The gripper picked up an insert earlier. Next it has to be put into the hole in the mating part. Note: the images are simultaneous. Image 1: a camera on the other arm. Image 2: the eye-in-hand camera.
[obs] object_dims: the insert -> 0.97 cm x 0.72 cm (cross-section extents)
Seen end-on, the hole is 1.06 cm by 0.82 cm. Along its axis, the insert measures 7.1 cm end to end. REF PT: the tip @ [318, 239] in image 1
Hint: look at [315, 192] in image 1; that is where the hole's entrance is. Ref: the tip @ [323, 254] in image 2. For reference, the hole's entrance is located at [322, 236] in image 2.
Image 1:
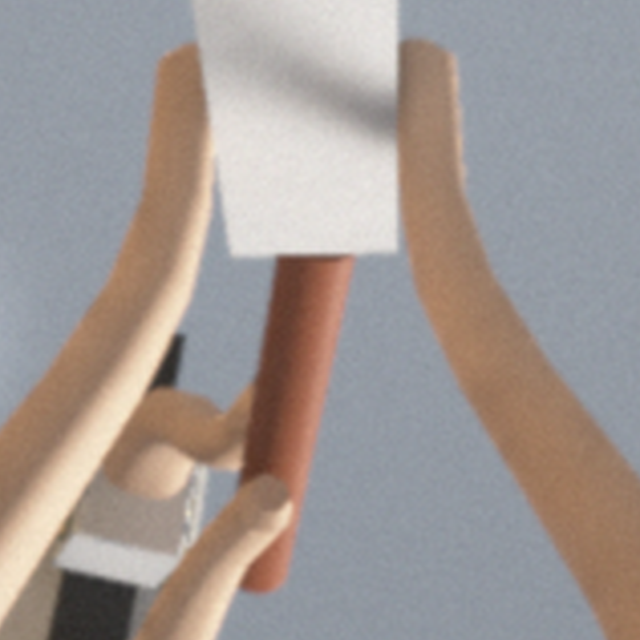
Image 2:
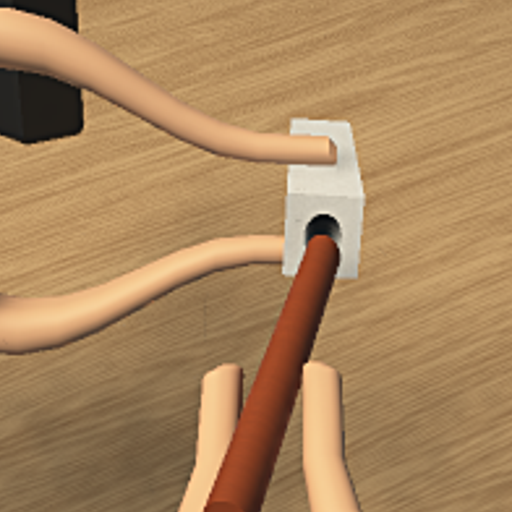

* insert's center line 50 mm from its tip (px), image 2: [264, 421]
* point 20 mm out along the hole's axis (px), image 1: [321, 281]
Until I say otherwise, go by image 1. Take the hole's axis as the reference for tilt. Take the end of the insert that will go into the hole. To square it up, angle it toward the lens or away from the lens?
Toward the lens
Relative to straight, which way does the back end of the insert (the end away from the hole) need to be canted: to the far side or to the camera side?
Far side
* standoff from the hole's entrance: 10 mm
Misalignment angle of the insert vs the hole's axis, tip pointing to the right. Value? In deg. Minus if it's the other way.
+10.7
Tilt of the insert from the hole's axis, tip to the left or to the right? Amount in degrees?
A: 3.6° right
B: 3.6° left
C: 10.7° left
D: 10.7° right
D
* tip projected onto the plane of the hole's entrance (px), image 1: [315, 192]
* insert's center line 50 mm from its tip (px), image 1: [271, 485]
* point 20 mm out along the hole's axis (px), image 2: [324, 274]
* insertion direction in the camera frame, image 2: [-0.05, -0.38, 0.92]
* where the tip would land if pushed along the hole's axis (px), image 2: [322, 236]
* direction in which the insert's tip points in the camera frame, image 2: [0.16, -0.52, 0.84]
